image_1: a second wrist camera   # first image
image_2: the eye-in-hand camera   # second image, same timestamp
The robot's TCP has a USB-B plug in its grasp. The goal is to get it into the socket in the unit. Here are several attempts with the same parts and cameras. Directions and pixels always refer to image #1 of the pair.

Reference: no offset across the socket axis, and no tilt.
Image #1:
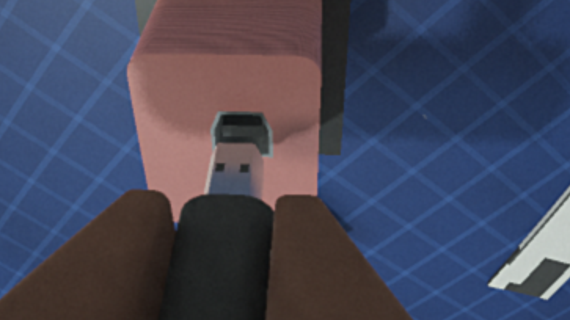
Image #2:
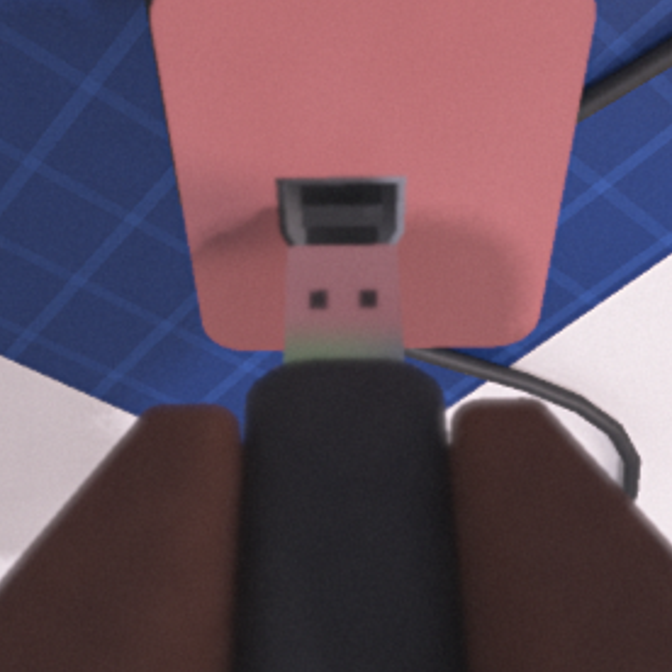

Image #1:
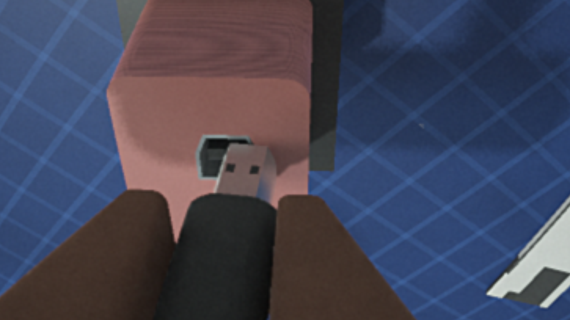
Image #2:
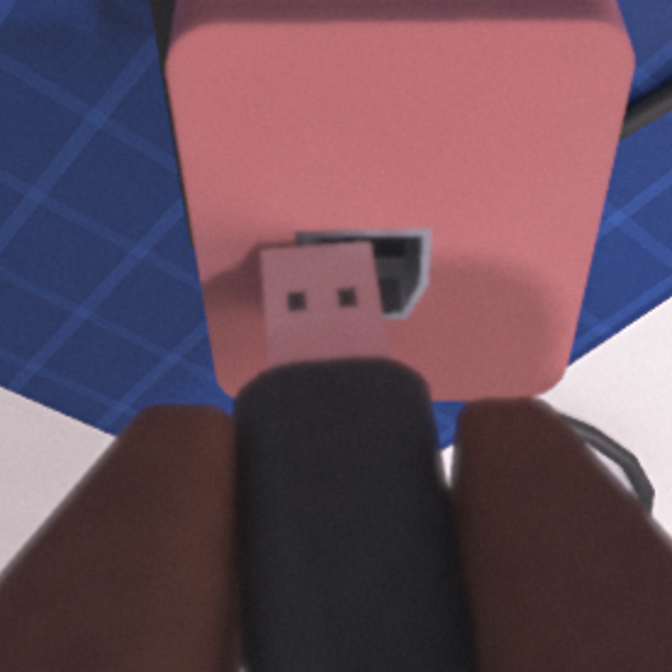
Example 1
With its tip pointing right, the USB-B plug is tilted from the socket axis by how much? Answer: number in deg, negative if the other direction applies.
5
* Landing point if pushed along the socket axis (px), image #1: [250, 160]
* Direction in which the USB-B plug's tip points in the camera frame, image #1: [0.08, -0.63, 0.77]

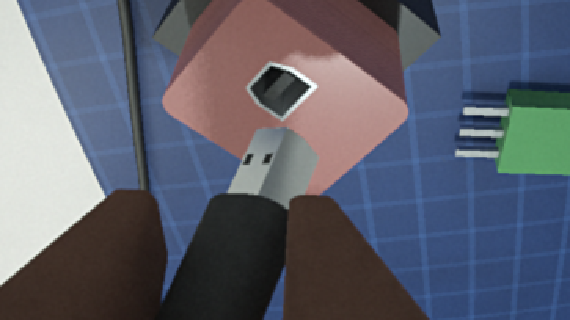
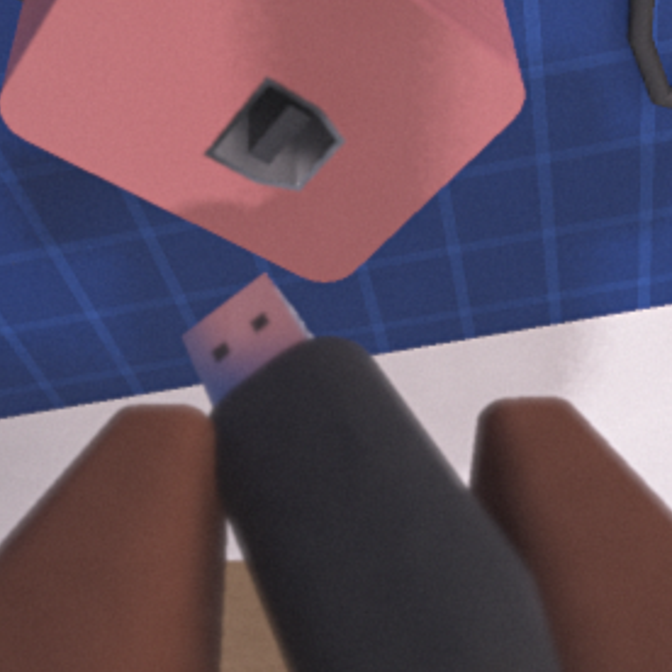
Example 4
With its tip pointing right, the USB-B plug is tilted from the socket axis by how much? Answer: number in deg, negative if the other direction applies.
14
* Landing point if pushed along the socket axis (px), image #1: [294, 72]
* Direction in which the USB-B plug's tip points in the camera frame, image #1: [0.32, -0.80, 0.51]
